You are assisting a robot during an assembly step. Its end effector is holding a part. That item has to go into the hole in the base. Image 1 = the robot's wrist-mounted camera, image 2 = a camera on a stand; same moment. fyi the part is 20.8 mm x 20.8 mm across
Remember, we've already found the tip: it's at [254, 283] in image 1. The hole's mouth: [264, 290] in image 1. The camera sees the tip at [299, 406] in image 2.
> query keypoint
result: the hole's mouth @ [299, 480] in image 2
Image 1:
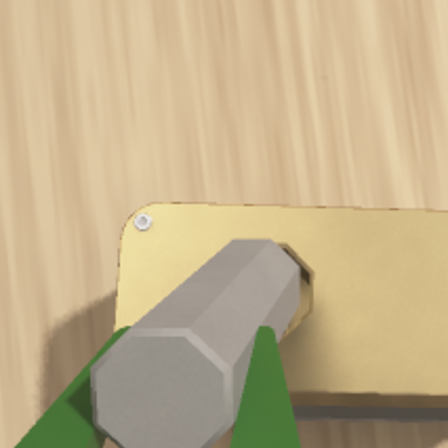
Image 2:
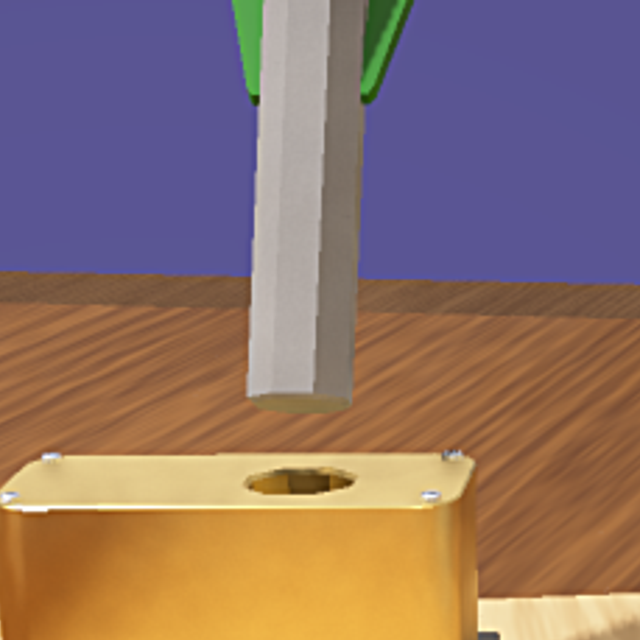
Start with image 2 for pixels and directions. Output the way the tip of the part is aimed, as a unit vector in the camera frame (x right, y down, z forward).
[-0.04, 1.00, 0.06]

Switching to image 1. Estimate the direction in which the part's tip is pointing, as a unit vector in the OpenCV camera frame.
[-0.03, -0.19, 0.98]

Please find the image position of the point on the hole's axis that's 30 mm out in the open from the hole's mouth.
[247, 264]

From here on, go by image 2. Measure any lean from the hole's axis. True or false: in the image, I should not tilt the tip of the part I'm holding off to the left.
True

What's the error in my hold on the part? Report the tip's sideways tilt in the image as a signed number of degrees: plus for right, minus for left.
-5°

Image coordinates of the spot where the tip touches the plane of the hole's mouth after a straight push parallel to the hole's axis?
[302, 479]

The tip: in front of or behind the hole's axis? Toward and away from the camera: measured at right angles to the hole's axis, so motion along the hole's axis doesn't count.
behind

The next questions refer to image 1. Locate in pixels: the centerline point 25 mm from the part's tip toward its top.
[235, 306]

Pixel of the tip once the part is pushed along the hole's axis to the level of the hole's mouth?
[262, 295]

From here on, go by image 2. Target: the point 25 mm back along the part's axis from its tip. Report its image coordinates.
[304, 284]

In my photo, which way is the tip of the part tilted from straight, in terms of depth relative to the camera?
Toward the camera

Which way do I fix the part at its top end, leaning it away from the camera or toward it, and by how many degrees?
Toward the camera, 21°

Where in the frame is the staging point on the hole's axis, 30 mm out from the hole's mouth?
[294, 336]
